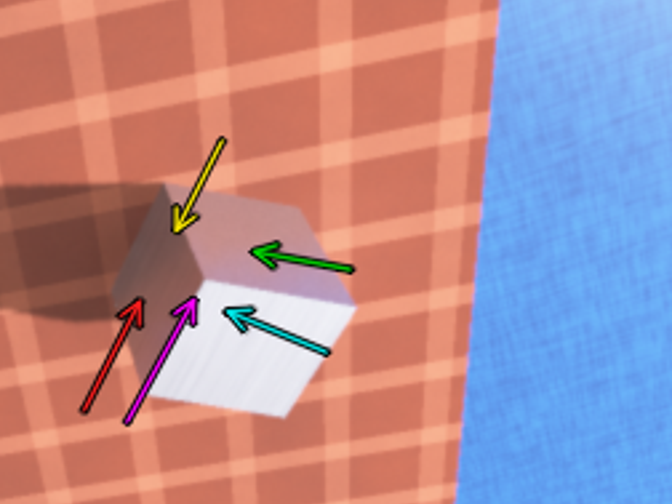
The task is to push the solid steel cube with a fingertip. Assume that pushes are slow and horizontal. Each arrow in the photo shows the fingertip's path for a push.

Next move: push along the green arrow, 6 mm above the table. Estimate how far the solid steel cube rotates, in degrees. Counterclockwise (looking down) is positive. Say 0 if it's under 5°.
13
